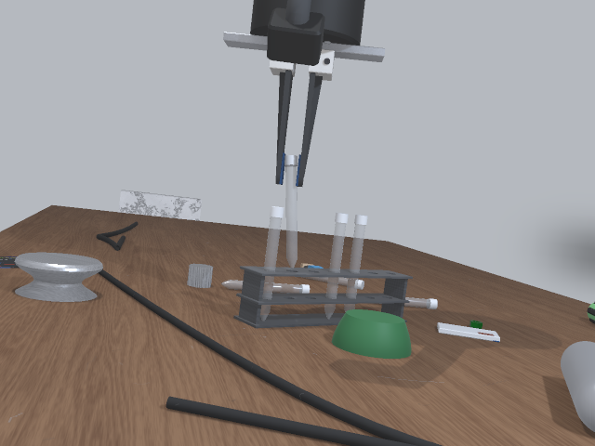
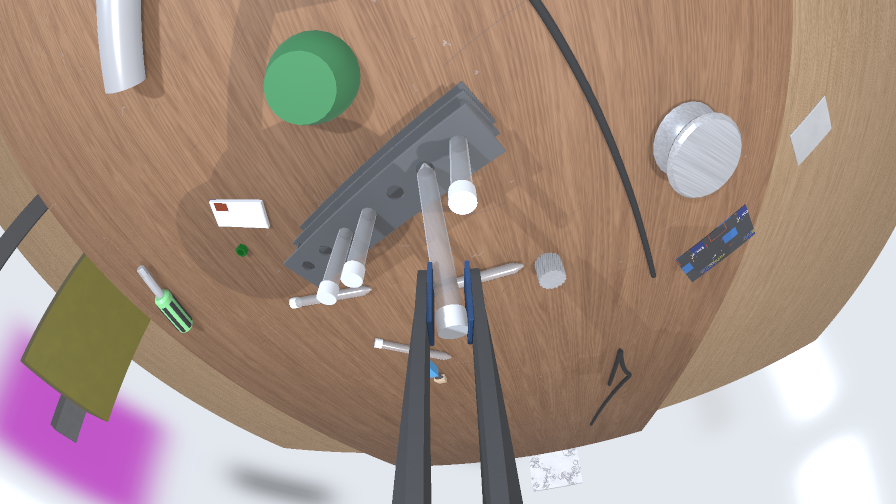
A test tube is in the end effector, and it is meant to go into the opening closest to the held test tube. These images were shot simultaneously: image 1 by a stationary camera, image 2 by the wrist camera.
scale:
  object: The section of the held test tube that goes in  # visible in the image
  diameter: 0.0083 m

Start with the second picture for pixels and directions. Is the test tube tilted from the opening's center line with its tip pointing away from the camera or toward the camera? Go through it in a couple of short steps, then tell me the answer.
Tip at (424, 164)
50 mm back along its center line: (438, 248)
If it were straight, that would be at (417, 236)
The difference has a component of 12.0 px away from the camera
At about 2.08 px/mm, that's 12.0 / 2.08 = 5.8 mm
Its back end leans asin(5.8 / 50) = 7° that way, so its tip points toward the camera
Answer: Toward
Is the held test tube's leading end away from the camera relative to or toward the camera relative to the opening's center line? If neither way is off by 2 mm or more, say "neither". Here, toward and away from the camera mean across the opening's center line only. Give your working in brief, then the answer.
The second picture: tip at (424, 164), opening at (425, 169)
The first picture: tip at (292, 268), opening at (292, 271)
Let g be the gap along the axis, d the offset away from the second picture's camera, and s the offset to the right in the second picture
s ≈ -0.5 mm
In the second picture it looks -2.0 mm out along the axis: 0.5 g + 0.86 d = -2.0
In the first picture it looks 2.2 mm out along the axis: 0.99 g + 0.13 d + 0.02 s = 2.2
Solving: g = 2.7 mm, d = -3.9 mm
Answer: Toward
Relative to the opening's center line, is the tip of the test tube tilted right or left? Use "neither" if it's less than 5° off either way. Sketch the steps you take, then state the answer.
Tip at (424, 164)
50 mm back along its center line: (438, 248)
If it were straight, that would be at (417, 236)
The difference has a component of 22.7 px right
At about 2.82 px/mm, that's 22.7 / 2.82 = 8.0 mm
Its back end leans asin(8.0 / 50) = 9° that way, so its tip points left
Answer: Left
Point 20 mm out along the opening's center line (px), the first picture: (295, 244)
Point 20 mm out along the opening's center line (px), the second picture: (422, 192)
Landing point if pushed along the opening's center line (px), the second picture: (424, 162)
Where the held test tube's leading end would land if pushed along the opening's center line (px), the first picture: (291, 271)
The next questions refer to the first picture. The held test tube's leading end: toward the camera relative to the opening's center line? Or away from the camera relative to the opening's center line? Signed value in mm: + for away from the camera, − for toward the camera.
-3.9
